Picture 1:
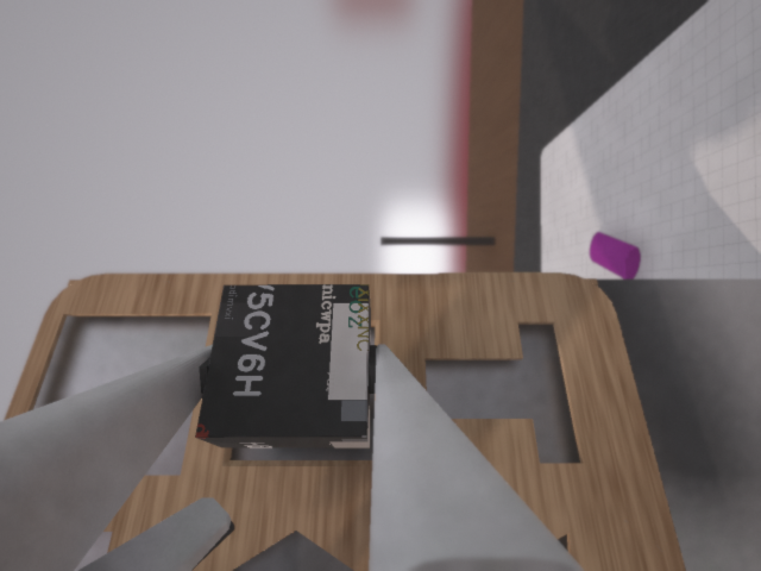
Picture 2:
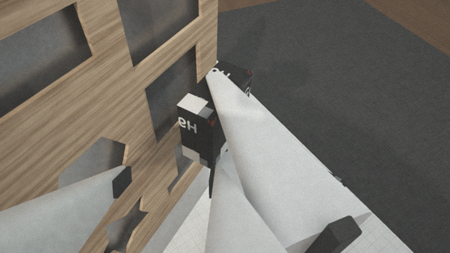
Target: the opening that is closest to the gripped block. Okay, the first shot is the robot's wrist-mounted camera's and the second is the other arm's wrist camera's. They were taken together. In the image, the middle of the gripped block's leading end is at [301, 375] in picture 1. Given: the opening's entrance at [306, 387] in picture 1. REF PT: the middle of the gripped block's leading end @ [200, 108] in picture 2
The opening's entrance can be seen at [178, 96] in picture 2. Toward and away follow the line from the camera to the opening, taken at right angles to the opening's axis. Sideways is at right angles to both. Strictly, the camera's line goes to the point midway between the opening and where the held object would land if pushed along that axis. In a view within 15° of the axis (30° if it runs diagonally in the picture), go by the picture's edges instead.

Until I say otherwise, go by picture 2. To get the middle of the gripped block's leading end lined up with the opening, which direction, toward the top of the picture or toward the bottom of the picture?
Up
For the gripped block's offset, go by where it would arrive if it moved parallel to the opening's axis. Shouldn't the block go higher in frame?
Yes
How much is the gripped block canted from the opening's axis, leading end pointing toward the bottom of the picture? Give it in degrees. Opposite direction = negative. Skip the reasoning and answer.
0
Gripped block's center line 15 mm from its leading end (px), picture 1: [293, 362]
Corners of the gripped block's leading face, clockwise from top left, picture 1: [244, 314], [369, 313], [368, 446], [224, 446]
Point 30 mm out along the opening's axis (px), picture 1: [292, 363]
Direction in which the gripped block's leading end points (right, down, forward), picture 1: [0.01, 0.46, 0.89]
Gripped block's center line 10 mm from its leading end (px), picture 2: [214, 114]
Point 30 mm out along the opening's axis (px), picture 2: [217, 113]
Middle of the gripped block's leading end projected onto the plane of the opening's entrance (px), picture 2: [177, 97]
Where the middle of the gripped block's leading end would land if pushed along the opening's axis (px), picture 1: [309, 388]
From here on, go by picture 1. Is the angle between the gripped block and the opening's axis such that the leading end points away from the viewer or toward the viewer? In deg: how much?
0 deg
